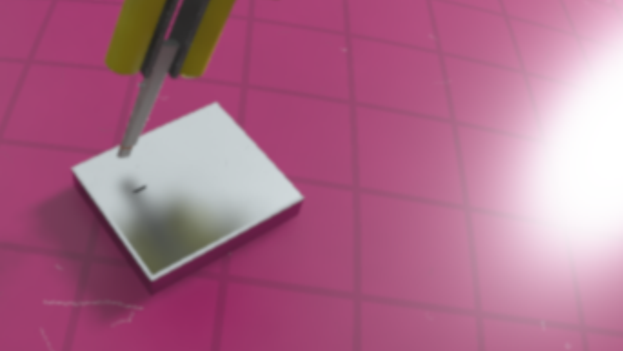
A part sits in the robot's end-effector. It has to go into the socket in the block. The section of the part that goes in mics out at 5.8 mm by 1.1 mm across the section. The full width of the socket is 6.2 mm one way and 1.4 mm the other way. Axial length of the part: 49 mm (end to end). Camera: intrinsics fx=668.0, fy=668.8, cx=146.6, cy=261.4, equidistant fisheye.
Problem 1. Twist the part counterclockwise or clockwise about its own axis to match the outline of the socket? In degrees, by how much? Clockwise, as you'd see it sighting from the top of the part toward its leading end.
Hard to tell from this view: probably between 9 degrees clockwise and 23 degrees counterclockwise. I'd look again from closer, or from another side.
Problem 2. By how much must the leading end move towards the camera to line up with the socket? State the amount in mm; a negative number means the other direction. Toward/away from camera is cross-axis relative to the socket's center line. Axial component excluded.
9
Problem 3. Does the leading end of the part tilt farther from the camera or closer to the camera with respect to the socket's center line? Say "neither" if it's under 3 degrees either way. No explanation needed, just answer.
closer
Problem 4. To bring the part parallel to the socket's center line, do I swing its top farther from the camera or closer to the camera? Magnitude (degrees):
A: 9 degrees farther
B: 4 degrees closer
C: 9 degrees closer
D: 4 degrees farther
C
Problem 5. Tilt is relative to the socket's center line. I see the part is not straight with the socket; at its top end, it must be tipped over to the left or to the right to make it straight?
It must be tipped to the left.
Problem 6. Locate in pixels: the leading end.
[123, 156]
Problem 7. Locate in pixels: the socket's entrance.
[139, 189]
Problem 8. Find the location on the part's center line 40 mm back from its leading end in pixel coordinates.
[159, 64]
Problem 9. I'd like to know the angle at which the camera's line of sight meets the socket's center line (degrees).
37 degrees
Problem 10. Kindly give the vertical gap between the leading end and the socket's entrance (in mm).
7 mm
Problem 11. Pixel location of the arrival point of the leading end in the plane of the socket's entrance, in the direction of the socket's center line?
[124, 169]
